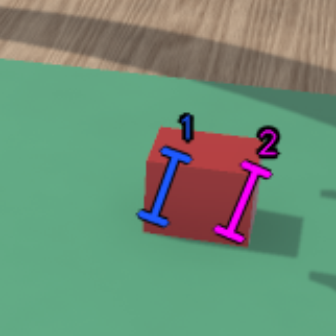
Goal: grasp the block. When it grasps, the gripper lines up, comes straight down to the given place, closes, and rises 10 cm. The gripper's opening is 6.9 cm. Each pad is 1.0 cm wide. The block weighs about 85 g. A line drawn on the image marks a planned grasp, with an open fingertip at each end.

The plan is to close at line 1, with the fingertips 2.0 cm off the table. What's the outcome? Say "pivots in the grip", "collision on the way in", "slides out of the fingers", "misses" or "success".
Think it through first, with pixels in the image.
Open fingertips: [153, 218] and [176, 155]
Way in: clear.
The fingers overlap it by 2.3 cm from their tips.
Width at the pads: 3.9 cm
Once gripped, the pads press on it head-on.
Weight: about 85 g
Center of mass: [203, 185], 2.0 cm horizontally from the middle of where it's gripped
The pads can hold that.
Answer: success
